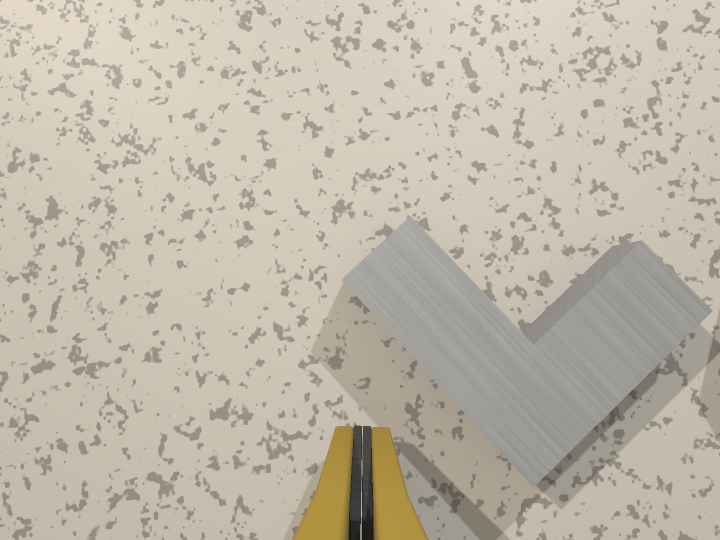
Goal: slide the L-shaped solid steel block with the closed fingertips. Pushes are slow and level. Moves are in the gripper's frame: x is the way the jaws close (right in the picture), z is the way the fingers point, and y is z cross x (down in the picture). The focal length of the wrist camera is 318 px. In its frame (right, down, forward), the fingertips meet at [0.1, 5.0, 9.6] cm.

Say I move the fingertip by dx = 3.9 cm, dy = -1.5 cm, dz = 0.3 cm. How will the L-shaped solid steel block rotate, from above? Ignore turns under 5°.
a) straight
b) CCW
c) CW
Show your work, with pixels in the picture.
The push goes from [362, 434] to [492, 383].
In the picture, it goes mostly right.
The center of mass is at [515, 337].
The push's line passes below the center of mass.
Pushing right, below the center of mass, turns it counterclockwise.
Answer: b

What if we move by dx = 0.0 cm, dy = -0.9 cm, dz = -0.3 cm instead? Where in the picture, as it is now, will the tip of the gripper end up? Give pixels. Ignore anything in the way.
[362, 411]
